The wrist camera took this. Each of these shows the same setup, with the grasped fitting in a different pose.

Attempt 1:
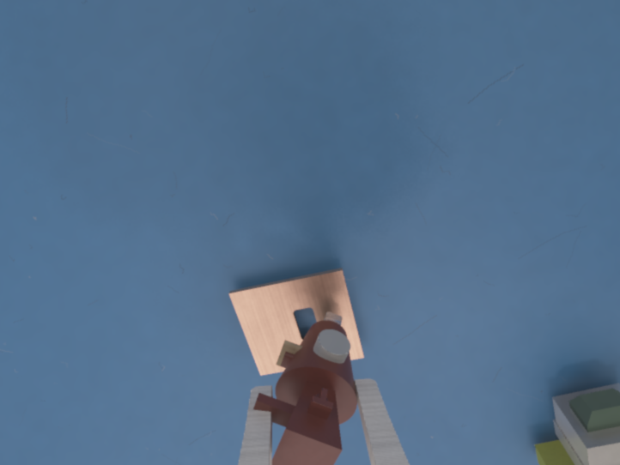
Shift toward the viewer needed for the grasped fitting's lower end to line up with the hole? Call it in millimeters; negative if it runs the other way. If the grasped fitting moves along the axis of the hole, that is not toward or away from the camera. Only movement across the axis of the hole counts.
-2.3
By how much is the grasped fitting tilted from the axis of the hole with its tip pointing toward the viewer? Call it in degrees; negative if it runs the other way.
+3
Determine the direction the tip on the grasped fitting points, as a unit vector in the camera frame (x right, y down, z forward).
[0.21, -0.46, 0.86]
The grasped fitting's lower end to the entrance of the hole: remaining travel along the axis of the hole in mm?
3.9 mm

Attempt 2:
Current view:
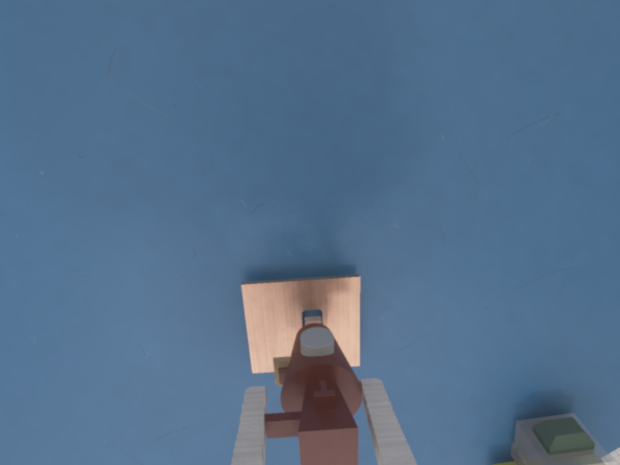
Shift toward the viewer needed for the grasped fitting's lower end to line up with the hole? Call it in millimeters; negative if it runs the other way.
0.0
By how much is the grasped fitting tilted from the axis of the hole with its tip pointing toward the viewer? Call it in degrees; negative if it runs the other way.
0
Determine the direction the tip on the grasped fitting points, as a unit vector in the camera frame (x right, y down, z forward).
[-0.03, -0.39, 0.92]
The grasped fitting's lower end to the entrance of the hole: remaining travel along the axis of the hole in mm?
2.6 mm

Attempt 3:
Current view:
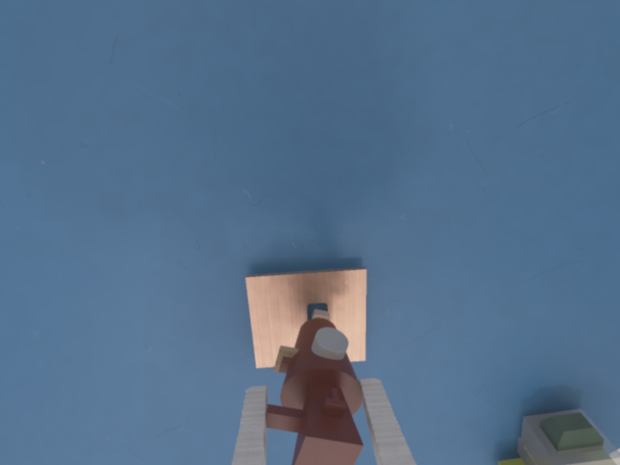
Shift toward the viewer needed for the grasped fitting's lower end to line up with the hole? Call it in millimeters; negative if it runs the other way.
+0.2
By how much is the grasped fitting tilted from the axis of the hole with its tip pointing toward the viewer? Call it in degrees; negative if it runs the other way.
+6
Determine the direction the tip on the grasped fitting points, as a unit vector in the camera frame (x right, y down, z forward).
[0.02, -0.49, 0.87]
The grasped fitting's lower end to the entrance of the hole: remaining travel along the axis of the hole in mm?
1.7 mm

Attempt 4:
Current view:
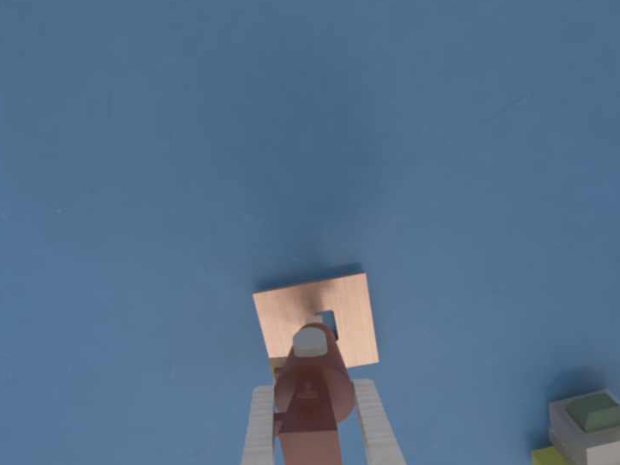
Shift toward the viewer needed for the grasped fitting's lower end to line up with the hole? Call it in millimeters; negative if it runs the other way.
-3.9
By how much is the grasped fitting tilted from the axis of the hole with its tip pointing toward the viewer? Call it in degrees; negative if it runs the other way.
+3
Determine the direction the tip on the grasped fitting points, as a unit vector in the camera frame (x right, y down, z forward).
[0.06, -0.41, 0.91]
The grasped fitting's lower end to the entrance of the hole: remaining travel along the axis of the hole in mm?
6.5 mm

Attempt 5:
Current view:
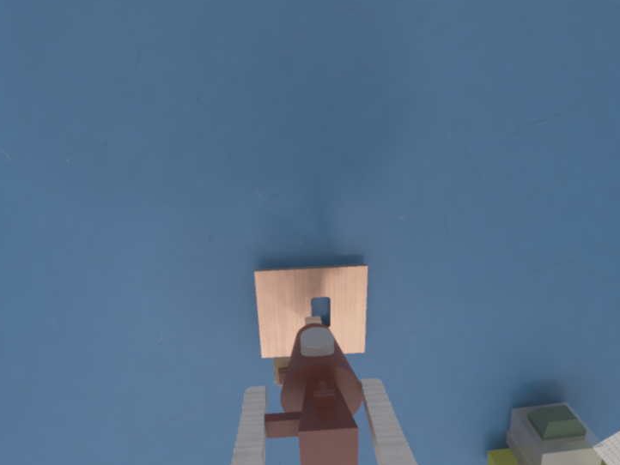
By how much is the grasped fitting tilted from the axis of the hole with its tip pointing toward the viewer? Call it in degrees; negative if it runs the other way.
0
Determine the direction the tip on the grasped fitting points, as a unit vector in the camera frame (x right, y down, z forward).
[-0.03, -0.39, 0.92]
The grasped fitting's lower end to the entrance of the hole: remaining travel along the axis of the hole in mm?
11.2 mm

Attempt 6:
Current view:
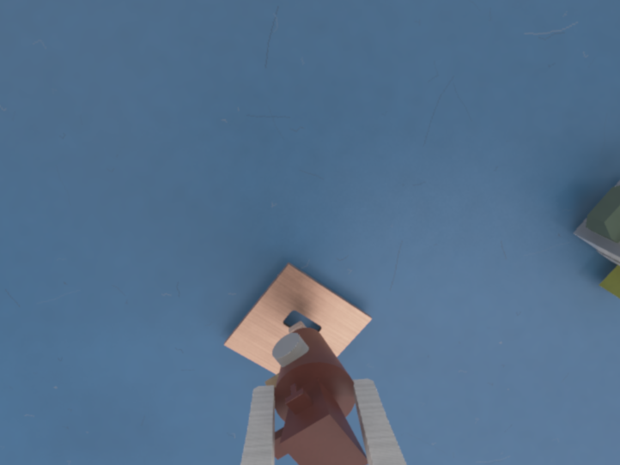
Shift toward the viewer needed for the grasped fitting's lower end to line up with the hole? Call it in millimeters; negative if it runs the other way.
+0.4
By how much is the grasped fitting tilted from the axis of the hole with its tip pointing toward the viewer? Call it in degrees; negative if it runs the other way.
-2
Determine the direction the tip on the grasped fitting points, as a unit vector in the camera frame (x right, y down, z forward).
[-0.08, -0.32, 0.94]
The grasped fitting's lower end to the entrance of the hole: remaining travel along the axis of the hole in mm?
6.8 mm

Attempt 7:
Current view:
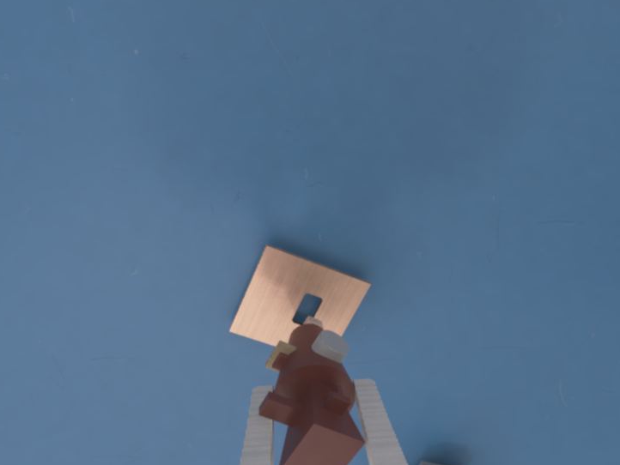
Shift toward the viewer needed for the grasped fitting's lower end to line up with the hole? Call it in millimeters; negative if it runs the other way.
+2.5
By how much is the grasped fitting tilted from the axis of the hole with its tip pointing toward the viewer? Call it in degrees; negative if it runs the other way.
0
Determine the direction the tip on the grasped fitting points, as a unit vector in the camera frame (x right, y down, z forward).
[-0.03, -0.39, 0.92]
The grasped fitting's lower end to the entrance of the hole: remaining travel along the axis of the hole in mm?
10.1 mm
